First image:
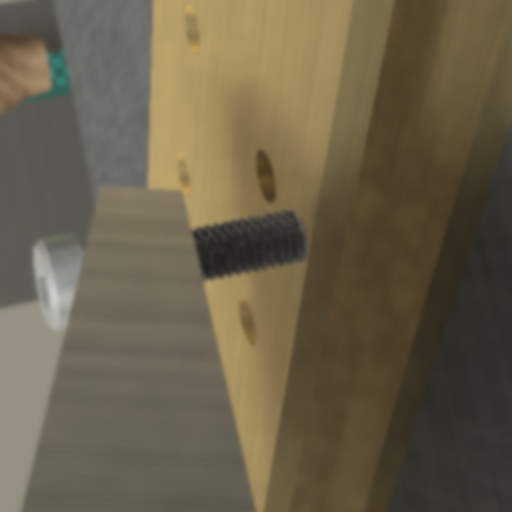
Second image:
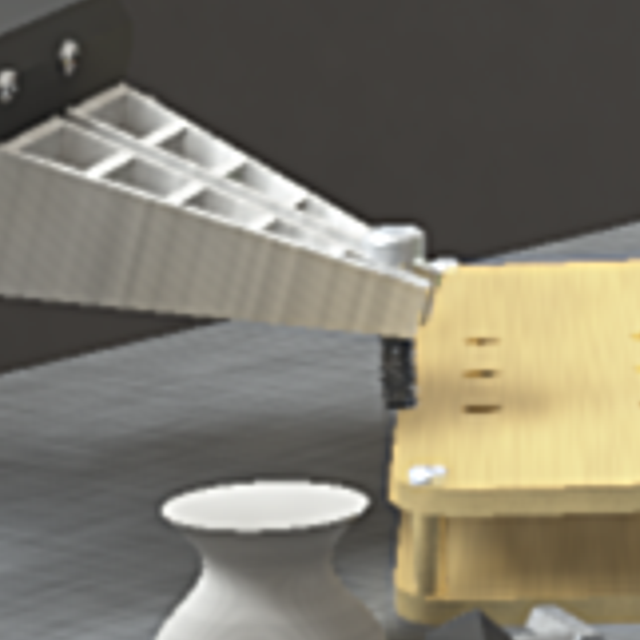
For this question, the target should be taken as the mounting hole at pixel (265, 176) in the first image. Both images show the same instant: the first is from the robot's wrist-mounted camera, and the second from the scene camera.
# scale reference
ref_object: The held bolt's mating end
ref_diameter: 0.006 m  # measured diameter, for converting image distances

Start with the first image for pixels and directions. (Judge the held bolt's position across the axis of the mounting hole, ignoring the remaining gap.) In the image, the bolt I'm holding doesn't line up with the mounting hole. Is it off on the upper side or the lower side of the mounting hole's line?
lower
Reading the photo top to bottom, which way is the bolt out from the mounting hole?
Toward the bottom
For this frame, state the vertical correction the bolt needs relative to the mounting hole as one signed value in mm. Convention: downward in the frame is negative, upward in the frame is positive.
+7.1 mm
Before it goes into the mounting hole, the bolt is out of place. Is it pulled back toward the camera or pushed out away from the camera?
Pulled back
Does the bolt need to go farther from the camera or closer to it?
Farther from the camera, by 11.1 mm.
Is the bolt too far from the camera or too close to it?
Too close to the camera, by 11.1 mm.
